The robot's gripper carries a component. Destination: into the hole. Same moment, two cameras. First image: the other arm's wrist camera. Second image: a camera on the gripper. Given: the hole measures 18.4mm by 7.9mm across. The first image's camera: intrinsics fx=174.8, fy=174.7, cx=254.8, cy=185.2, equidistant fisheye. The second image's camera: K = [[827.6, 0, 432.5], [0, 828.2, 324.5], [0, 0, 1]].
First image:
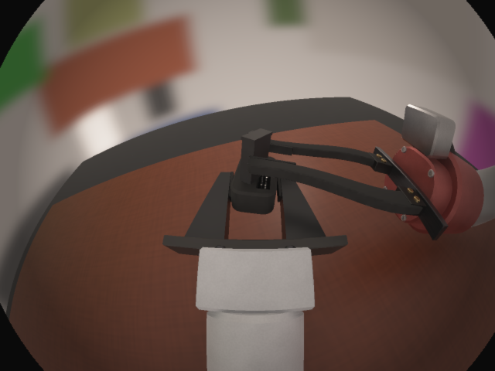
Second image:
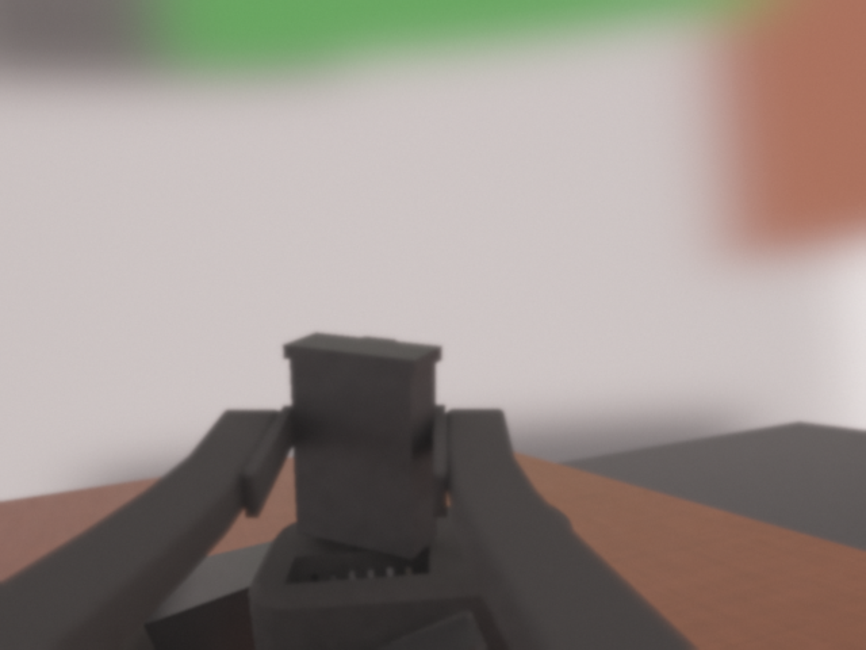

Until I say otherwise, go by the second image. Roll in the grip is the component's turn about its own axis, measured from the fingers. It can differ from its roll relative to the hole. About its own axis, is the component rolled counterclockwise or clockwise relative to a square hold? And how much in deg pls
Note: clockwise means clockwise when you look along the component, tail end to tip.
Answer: Clockwise, 24.9 degrees

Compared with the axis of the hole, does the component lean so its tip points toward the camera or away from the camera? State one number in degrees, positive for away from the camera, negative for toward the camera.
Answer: 3.6

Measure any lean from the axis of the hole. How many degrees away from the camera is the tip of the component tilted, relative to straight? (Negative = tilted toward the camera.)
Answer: 3.6°

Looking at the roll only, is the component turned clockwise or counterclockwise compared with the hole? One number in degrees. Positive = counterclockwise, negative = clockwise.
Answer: -24.9

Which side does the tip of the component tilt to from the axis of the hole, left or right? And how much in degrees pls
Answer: Left, 4.1 degrees

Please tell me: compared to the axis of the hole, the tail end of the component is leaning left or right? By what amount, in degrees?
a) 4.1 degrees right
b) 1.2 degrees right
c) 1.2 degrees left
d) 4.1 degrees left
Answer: a

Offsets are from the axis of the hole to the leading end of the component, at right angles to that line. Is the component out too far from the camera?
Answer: Yes

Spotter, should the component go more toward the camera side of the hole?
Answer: Yes
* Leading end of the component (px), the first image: [253, 176]
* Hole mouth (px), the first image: [264, 179]
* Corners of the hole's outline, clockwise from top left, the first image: [259, 169], [271, 171], [269, 189], [255, 188]
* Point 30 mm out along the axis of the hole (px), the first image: [268, 133]
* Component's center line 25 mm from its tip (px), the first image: [257, 137]
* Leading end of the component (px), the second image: [366, 535]
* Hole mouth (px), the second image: [359, 564]
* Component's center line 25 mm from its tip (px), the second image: [362, 360]
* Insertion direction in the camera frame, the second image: [0.09, 0.98, 0.16]
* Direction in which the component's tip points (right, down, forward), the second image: [0.01, 0.98, 0.22]
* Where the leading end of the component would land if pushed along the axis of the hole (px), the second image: [367, 542]
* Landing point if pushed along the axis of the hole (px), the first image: [253, 177]
